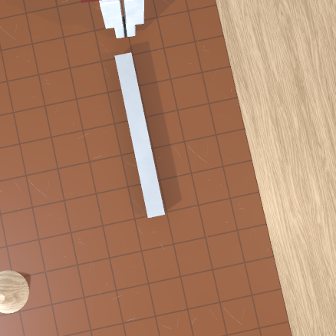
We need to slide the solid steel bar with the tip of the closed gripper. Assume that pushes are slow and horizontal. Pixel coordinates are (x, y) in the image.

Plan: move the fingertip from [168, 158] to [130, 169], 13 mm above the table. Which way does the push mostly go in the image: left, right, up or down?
left

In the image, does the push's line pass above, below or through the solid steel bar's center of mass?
Below it

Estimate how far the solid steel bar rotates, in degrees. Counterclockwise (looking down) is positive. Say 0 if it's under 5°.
-23
